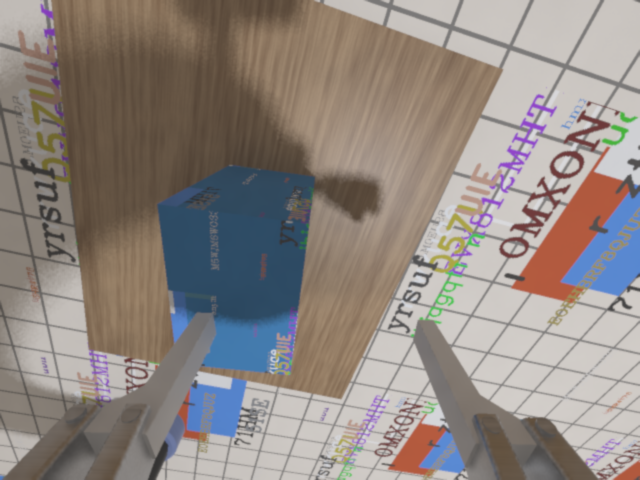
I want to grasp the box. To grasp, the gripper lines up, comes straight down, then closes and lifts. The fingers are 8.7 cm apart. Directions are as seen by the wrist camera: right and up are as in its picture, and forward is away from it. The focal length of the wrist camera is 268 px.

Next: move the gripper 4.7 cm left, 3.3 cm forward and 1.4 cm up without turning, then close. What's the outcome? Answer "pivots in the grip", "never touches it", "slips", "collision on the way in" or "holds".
holds

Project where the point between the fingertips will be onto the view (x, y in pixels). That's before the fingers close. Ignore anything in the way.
(232, 283)

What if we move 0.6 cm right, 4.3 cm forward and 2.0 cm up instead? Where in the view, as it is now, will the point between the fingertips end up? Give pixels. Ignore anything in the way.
(327, 269)

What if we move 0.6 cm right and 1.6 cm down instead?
(328, 363)
